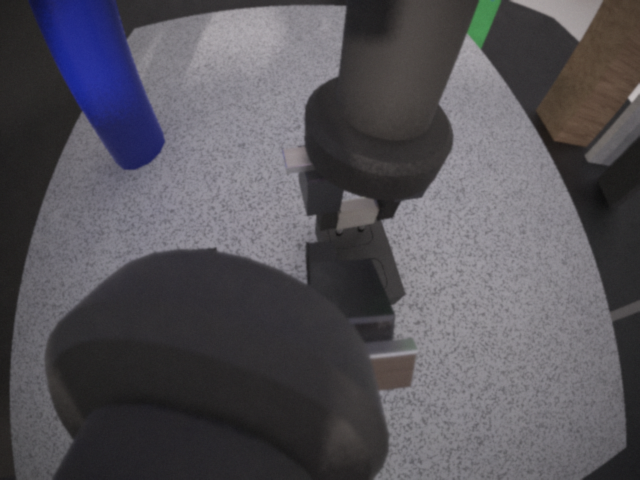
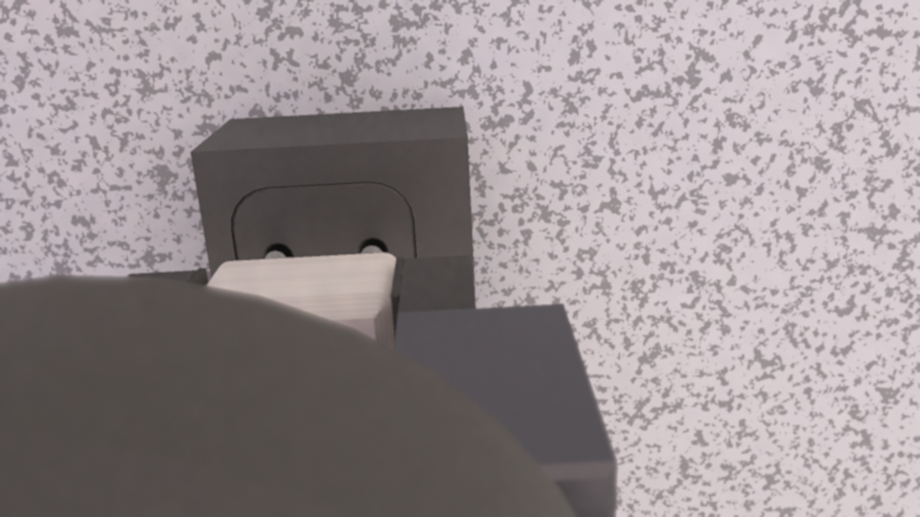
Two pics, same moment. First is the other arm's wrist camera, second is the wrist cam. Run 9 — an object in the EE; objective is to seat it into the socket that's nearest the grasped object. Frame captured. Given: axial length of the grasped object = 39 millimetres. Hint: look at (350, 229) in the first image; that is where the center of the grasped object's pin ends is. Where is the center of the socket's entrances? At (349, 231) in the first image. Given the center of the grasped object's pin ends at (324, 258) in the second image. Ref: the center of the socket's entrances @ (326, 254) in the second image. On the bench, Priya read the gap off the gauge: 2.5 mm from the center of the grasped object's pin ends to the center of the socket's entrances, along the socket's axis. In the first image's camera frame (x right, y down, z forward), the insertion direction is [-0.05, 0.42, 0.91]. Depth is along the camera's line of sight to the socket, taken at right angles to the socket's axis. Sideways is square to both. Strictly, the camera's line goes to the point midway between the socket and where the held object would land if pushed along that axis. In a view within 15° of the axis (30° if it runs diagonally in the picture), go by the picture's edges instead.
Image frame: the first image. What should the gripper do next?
It's lined up and straight, so guide it straight in.

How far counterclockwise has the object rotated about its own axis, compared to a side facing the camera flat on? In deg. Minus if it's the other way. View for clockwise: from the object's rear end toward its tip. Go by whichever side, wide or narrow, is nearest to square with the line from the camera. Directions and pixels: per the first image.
29
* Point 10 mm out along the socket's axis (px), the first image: (351, 225)
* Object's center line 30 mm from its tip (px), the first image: (355, 210)
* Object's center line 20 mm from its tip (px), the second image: (309, 297)
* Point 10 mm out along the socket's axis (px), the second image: (319, 272)
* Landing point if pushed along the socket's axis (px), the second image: (326, 253)
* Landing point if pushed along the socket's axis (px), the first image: (349, 230)
